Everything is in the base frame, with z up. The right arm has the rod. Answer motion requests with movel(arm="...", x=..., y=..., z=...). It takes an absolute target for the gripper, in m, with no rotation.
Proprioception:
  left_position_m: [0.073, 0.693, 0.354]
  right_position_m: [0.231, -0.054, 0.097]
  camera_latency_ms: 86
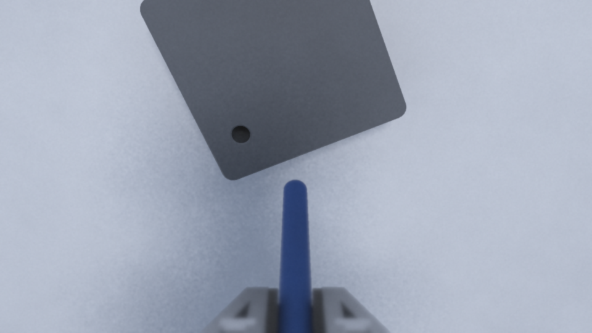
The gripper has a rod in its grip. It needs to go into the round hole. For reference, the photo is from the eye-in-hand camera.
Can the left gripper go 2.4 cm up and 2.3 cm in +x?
movel(arm="left", x=0.096, y=0.693, z=0.378)
